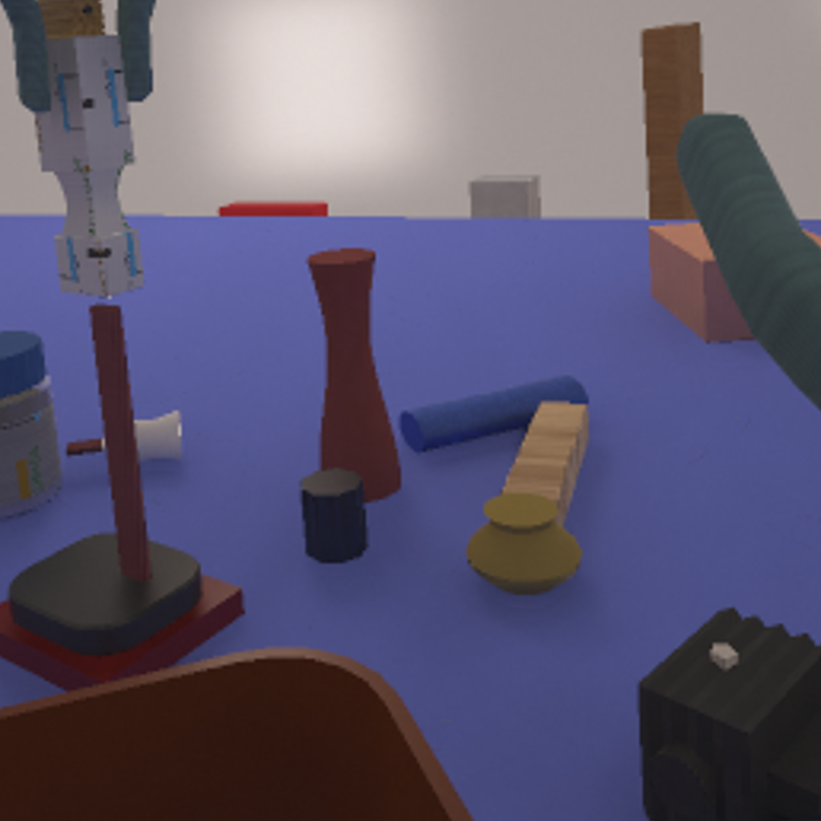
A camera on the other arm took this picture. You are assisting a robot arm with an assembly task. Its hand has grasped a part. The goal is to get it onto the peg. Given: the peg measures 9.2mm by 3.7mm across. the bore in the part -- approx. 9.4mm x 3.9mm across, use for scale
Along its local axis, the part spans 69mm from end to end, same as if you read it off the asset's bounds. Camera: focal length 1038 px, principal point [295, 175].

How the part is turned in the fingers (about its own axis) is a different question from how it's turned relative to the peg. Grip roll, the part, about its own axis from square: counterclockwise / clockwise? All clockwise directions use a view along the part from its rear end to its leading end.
counterclockwise

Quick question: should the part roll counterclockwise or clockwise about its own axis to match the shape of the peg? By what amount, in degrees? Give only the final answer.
0 degrees

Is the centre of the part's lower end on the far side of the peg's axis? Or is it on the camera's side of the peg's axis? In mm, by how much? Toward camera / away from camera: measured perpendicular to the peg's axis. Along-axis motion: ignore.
Unclear from this view: somewhere between 4.0 mm to the camera's side and 9.0 mm to the far side. I'd look again from closer, or from another side.

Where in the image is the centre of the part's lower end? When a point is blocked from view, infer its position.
[102, 289]

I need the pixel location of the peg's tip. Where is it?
[104, 307]

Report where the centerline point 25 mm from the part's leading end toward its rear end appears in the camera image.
[90, 184]

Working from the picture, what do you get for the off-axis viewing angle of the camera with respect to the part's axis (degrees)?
78

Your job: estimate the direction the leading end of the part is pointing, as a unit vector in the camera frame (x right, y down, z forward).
[0.09, 0.99, 0.13]

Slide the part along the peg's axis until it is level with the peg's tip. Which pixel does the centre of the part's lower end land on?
[104, 301]
